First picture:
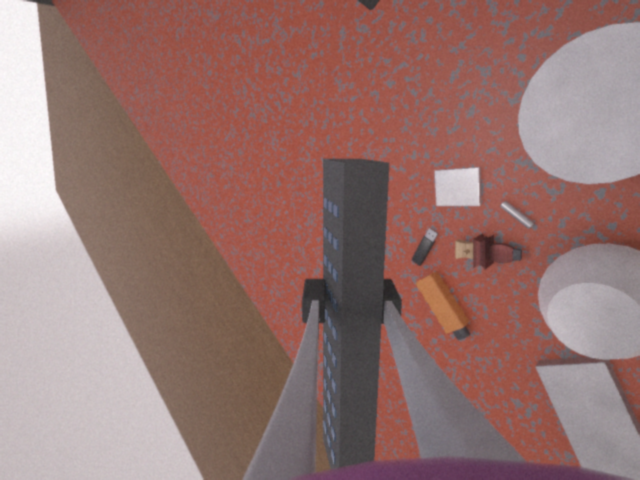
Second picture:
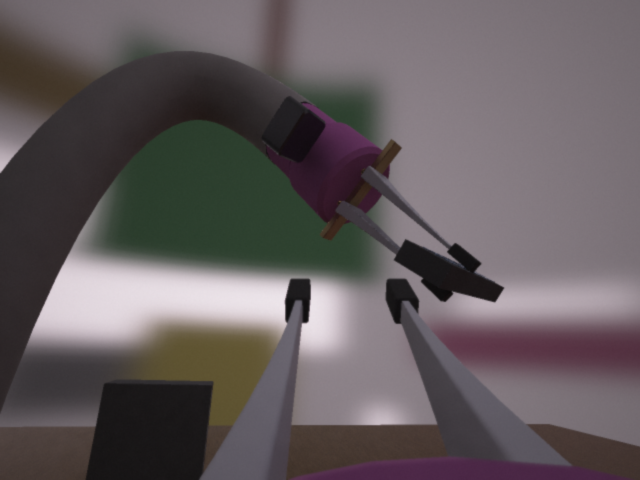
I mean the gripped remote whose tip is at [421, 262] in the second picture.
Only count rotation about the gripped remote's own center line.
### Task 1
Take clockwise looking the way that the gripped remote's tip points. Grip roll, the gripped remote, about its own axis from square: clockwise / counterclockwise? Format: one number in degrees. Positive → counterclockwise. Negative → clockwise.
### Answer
-12
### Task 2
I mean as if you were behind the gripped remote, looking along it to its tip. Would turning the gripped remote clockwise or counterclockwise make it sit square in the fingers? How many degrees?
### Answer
counterclockwise, 12°
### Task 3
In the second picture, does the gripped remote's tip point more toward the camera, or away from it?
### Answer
toward
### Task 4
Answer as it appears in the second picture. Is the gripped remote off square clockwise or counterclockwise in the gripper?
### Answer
counterclockwise
